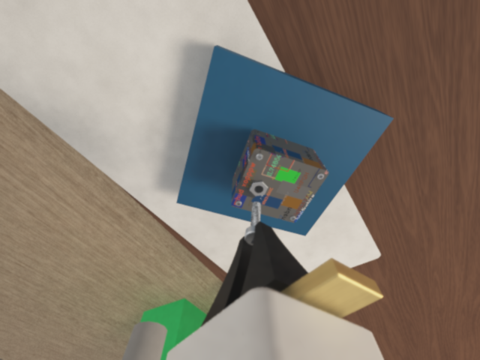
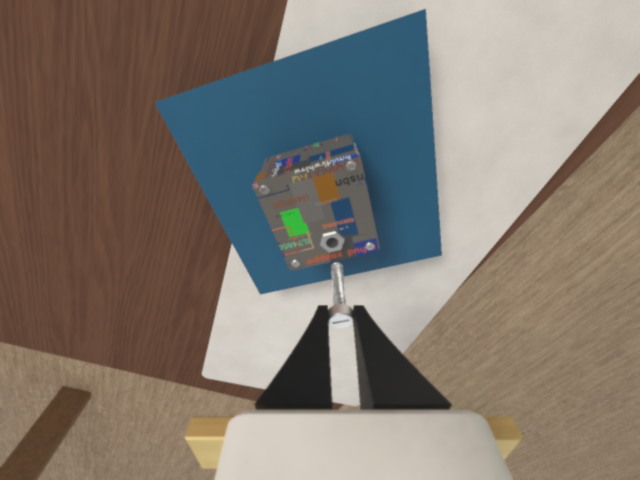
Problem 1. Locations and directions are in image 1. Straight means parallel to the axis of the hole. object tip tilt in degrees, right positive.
6
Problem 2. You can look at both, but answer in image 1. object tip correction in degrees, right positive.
-6
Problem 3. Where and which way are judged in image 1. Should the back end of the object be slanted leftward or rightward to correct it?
It should be slanted rightward.
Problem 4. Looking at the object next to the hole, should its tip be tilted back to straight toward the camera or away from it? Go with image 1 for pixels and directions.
Its tip should be tilted back toward the camera.
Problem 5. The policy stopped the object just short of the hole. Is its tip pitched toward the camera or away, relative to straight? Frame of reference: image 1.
Its tip is pitched away from the camera.
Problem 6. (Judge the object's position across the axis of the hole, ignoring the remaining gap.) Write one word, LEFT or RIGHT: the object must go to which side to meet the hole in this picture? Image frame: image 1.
RIGHT
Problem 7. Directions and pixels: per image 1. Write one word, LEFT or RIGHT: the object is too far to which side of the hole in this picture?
LEFT
